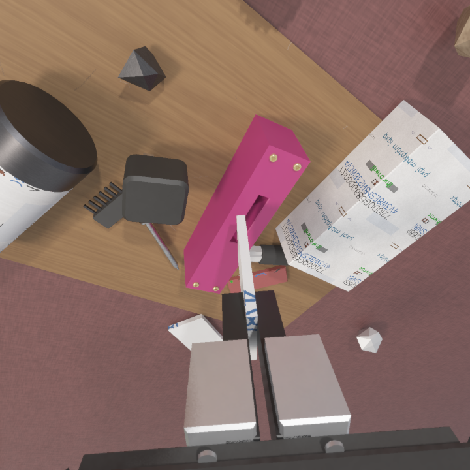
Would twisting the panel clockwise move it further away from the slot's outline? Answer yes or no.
No

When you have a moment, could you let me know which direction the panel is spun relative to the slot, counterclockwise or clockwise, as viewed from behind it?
Counterclockwise

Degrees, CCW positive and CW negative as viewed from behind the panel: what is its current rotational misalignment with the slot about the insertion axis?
28°

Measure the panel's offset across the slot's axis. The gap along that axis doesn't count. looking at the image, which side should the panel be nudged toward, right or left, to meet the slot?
right

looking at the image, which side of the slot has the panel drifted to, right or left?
left

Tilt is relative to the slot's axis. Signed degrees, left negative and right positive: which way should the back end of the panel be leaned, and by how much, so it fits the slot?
+5°
